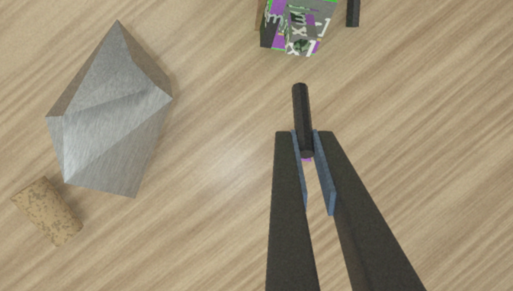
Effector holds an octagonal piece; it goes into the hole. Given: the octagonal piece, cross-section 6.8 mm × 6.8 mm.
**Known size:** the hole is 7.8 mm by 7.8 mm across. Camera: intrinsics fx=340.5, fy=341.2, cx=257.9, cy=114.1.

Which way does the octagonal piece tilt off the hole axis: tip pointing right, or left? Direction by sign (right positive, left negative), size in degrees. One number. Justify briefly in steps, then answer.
Tip at (299, 87)
30 mm back along its center line: (305, 146)
If it were straight, that would be at (306, 144)
The difference has a component of 1.3 px left
At about 2.54 px/mm, that's 1.3 / 2.54 = 0.5 mm
Its tail end leans asin(0.5 / 30) = 1° that way, so its tip points right
Answer: +1

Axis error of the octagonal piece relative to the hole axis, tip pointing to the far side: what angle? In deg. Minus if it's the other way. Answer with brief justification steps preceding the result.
Tip at (299, 87)
30 mm back along its center line: (305, 146)
If it were straight, that would be at (306, 144)
The difference has a component of 1.4 px to the far side
At about 1.31 px/mm, that's 1.4 / 1.31 = 1.1 mm
Its tail end leans asin(1.1 / 30) = 2° that way, so its tip points to the near side
Answer: -2

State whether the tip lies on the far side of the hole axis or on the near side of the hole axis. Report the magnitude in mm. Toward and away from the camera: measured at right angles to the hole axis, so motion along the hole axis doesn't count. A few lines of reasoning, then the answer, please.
Tip at (299, 87), hole at (301, 45)
Gap along the axis ≈ 16.4 mm
Pushed straight in, it lands at (296, 61)
Its miss has a component of 14.8 px to the far side
Scale that way ≈ 1.58 px/mm
Offset = 14.8 / 1.58 = 9.4 mm
Answer: Far side, 9.4 mm
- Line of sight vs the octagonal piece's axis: 51°
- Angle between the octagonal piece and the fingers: 28°
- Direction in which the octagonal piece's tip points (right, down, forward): [0.00, -0.82, 0.57]
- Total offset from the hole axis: 9.8 mm
